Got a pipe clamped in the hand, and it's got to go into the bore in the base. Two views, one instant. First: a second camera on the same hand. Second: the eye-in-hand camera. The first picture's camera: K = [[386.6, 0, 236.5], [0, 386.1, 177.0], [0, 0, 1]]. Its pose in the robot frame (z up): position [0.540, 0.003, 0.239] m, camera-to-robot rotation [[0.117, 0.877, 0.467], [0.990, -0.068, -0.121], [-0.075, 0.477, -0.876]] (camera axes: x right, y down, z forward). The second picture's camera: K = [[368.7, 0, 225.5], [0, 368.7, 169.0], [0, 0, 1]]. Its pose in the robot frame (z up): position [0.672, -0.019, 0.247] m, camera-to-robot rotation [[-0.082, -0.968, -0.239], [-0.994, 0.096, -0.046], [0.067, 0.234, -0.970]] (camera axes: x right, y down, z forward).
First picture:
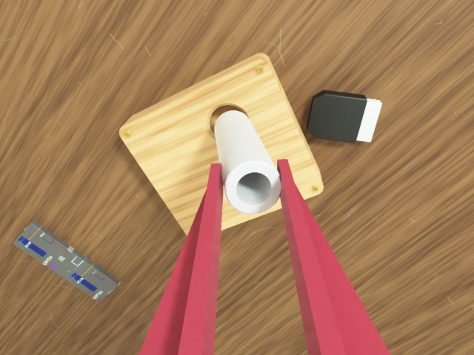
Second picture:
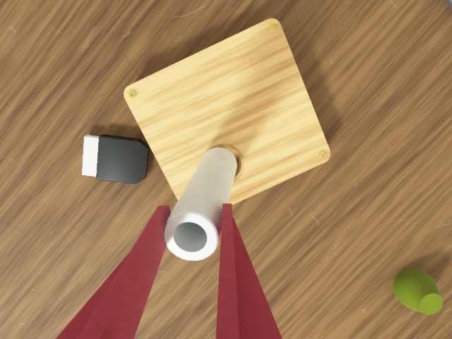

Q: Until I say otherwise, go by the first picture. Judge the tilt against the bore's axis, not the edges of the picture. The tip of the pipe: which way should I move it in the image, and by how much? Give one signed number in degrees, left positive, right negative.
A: -8.1°
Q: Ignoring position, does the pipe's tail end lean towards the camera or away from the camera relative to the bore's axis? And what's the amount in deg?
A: 8.8° towards
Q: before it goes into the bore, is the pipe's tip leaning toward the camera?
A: no
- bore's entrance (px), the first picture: (228, 124)
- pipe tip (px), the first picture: (233, 129)
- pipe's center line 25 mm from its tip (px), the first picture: (237, 141)
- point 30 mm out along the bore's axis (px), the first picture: (222, 144)
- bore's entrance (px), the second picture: (223, 164)
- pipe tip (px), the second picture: (219, 164)
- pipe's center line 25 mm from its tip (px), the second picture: (213, 179)
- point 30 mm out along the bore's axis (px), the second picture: (227, 176)
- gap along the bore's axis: 4.8 mm
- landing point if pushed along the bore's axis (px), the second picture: (218, 162)
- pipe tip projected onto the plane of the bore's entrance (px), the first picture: (233, 126)
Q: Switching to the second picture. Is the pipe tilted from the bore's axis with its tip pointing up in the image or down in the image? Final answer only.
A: up
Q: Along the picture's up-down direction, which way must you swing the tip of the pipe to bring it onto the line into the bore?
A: Downward
